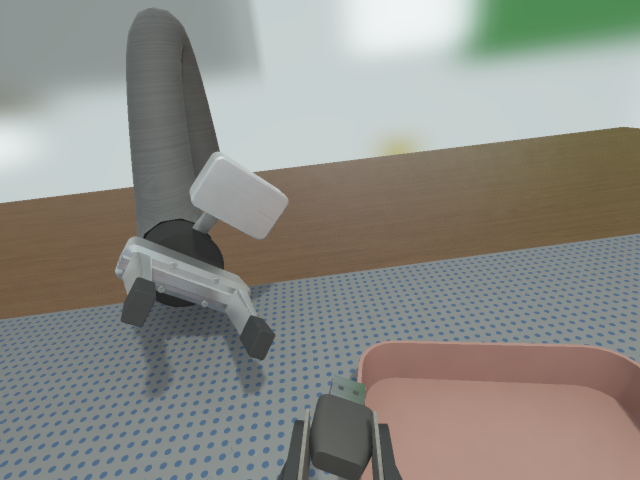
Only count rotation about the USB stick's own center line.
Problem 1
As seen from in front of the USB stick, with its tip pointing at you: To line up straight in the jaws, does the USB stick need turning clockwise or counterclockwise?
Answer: Clockwise
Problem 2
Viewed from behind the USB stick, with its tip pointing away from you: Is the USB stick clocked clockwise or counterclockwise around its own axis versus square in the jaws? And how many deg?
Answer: Clockwise, 15 degrees
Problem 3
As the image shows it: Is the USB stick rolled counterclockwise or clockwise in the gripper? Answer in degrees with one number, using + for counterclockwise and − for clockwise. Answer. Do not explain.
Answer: -15
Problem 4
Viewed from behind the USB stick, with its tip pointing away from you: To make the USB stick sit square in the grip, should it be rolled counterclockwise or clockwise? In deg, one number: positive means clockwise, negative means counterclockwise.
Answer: -15
